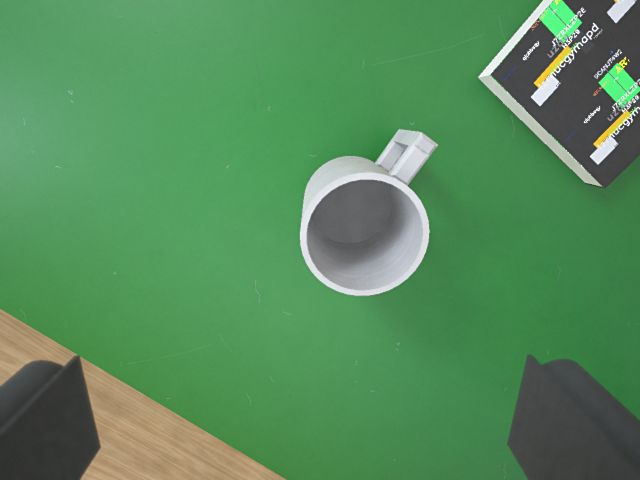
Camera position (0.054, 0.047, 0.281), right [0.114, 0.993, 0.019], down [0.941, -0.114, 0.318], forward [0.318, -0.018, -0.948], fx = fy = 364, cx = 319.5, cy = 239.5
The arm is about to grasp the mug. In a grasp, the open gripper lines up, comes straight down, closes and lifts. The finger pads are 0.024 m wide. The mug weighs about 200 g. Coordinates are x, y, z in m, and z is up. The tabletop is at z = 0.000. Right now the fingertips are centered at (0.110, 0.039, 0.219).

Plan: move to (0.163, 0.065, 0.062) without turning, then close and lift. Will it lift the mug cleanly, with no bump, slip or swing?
No

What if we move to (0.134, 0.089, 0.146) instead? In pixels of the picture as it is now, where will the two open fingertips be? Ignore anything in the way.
(328, 304) and (538, 304)

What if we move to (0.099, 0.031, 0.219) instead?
(32, 360) and (478, 359)
